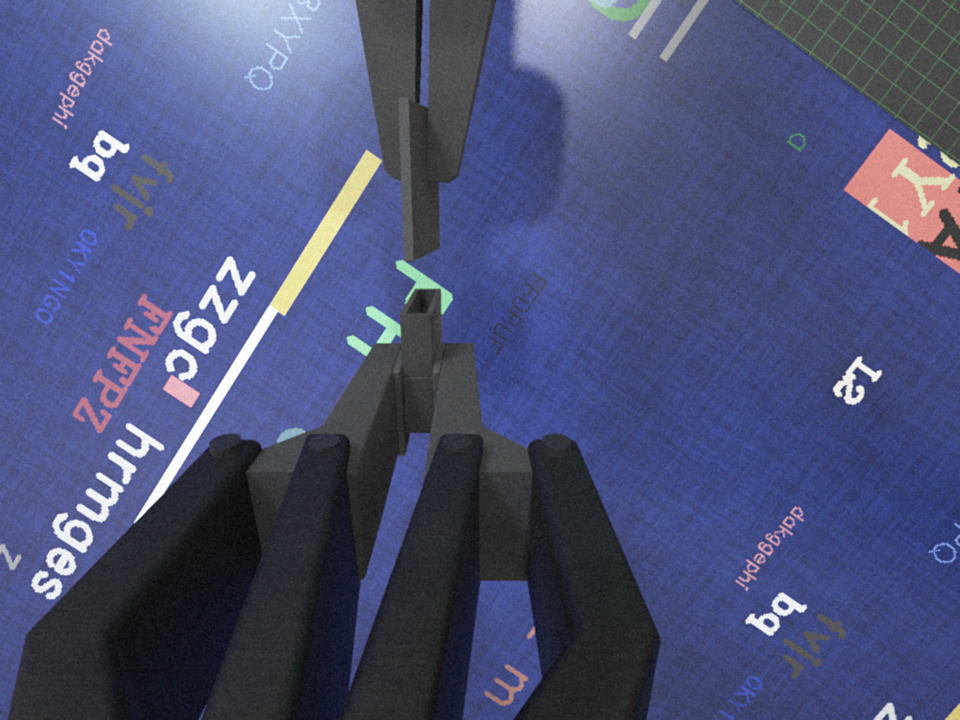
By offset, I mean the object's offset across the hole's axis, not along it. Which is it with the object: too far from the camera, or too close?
Too far from the camera, 4.0 mm.
